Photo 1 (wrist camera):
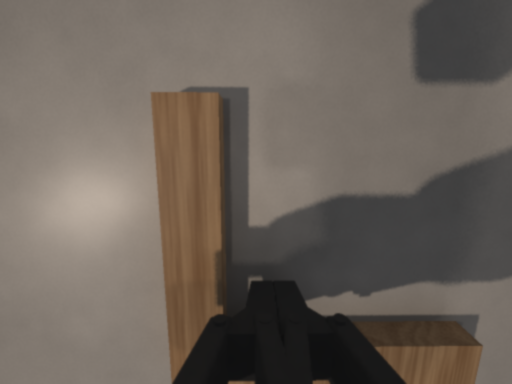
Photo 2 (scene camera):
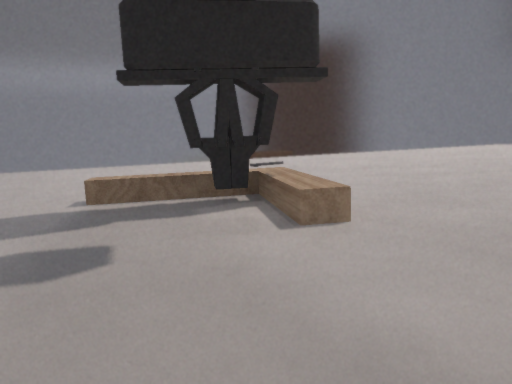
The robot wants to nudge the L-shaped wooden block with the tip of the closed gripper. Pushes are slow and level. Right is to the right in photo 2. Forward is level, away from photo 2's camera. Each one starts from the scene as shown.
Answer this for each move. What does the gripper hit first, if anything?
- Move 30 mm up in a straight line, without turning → Nothing
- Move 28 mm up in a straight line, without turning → Nothing
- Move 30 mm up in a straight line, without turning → Nothing
